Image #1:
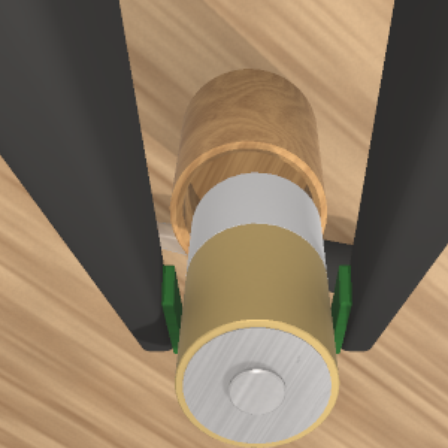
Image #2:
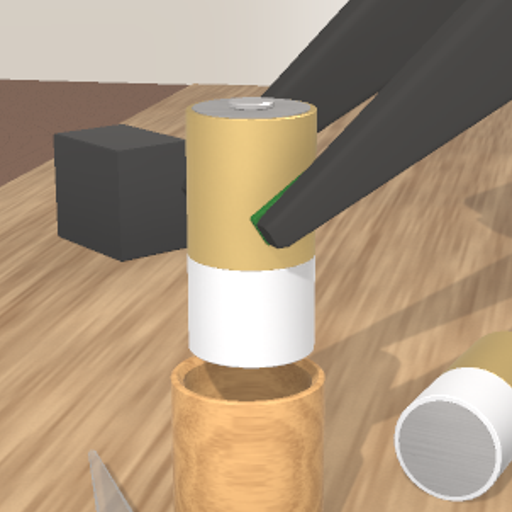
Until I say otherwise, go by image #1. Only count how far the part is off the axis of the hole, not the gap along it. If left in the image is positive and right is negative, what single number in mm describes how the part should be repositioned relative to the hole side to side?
+1.6 mm
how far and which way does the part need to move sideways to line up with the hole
1.6 mm left
